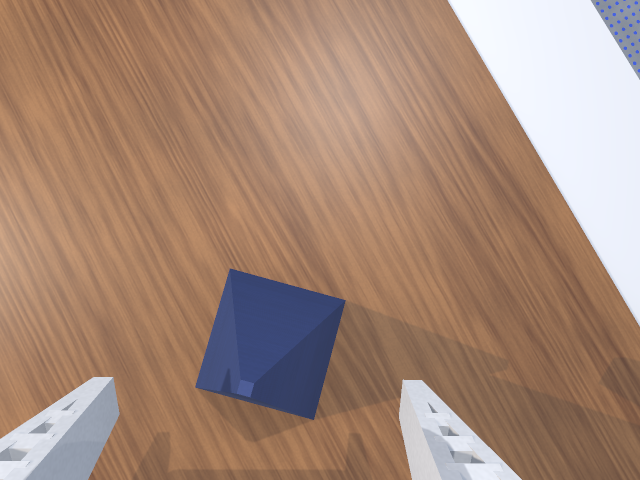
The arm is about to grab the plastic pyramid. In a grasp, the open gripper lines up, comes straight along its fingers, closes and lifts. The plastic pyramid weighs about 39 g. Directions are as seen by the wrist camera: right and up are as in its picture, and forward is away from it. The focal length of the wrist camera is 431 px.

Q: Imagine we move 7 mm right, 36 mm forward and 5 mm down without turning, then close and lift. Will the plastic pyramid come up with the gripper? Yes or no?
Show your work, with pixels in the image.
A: Open fingertips: (196, 366) and (399, 369)
Their height above the table: 28 mm
Way in: clear.
The fingers overlap it by 21 mm from their tips.
Width at the pads: 27 mm
Once gripped, the pads press on it about 20° from head-on.
Weight: about 39 g
Center of mass: (266, 351)
The pads can hold that.
Answer: Yes
